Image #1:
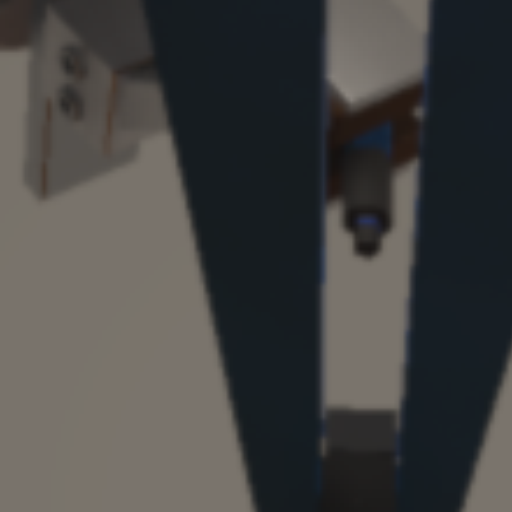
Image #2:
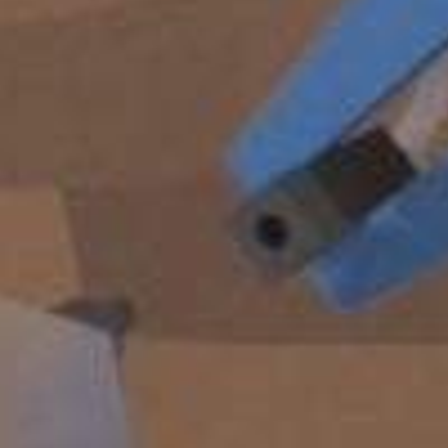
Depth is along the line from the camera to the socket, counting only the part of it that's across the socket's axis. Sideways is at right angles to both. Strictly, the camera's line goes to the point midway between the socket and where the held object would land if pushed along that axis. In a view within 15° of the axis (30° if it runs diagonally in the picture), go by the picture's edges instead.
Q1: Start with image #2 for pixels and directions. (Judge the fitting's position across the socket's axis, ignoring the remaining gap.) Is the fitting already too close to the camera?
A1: Yes
